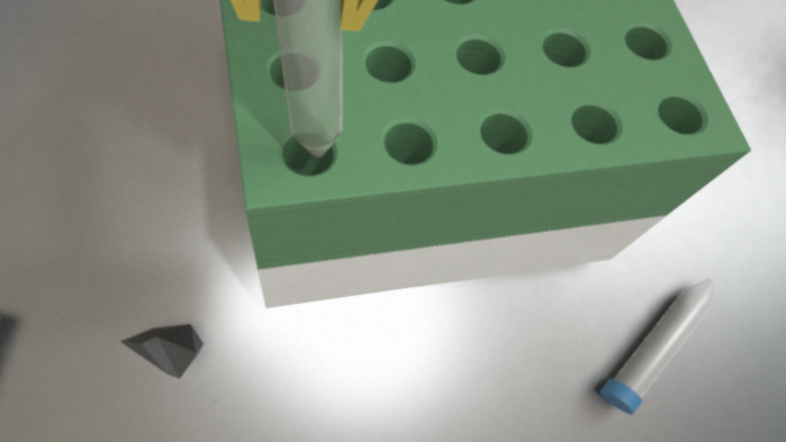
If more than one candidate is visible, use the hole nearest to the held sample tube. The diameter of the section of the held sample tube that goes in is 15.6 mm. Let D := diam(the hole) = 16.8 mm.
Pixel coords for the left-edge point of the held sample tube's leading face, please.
(312, 152)

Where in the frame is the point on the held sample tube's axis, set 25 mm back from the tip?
(314, 101)

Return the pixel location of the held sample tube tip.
(318, 152)

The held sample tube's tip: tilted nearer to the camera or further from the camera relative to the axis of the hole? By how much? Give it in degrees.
0°

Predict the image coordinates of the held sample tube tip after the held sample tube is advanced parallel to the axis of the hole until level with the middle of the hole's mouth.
(318, 152)

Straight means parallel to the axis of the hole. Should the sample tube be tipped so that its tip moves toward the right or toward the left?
Its tip should move toward the left.

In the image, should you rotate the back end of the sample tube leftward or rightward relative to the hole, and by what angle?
Rightward, 3°

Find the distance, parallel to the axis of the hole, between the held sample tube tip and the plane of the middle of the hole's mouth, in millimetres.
0.3 mm

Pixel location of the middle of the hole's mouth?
(308, 151)

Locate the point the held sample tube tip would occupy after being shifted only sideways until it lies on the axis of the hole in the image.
(308, 151)

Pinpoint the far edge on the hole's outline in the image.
(308, 130)
